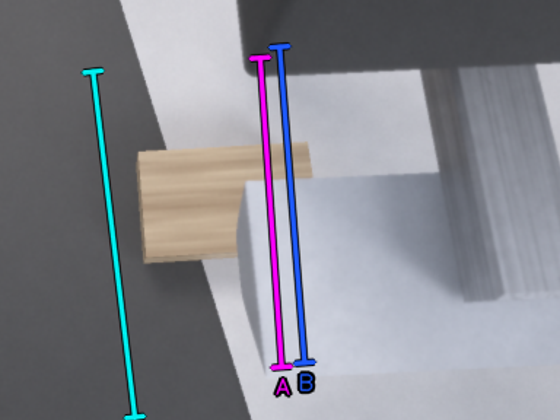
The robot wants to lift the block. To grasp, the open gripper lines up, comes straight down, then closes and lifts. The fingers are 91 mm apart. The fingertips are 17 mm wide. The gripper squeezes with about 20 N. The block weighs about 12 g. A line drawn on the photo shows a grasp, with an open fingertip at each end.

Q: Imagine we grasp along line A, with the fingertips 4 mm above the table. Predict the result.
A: It's held firmly, and lifts cleanly.
